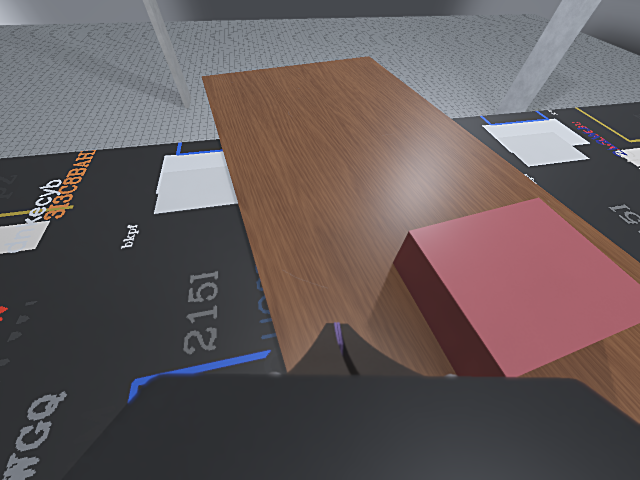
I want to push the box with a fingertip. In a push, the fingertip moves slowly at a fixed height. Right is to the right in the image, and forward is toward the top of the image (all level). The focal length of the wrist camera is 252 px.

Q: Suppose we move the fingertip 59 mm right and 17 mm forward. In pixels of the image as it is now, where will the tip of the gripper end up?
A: (462, 293)

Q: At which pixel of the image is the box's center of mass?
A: (506, 282)

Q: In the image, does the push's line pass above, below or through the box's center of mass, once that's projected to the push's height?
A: Through it

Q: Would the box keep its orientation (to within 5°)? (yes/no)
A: yes
